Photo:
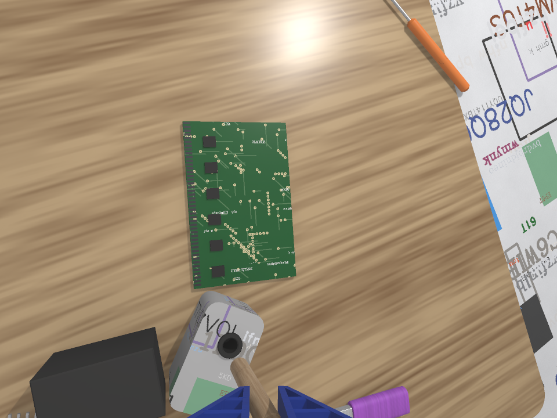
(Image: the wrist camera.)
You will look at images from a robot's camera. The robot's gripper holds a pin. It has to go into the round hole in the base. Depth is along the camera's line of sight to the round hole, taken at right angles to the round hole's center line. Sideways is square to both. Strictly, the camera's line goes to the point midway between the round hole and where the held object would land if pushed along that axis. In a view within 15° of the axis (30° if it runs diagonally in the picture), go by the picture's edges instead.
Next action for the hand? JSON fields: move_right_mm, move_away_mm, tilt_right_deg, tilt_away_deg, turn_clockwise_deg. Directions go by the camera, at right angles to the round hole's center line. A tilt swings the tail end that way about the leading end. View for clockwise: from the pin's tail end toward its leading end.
{"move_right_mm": 0.6, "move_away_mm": 5.9, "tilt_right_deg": 0, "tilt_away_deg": -1, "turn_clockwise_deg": 0}
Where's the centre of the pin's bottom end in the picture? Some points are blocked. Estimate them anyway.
(238, 366)
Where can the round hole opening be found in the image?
(230, 346)
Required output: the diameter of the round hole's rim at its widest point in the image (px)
16 px
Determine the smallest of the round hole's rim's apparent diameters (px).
14 px
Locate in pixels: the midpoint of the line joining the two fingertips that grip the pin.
(263, 414)
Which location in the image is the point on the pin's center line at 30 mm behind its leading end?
(260, 407)
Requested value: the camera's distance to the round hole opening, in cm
17.7 cm
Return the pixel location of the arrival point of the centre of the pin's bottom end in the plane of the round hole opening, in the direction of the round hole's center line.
(223, 336)
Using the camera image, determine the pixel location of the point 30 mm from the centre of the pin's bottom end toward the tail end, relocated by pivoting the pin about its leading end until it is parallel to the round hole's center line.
(259, 406)
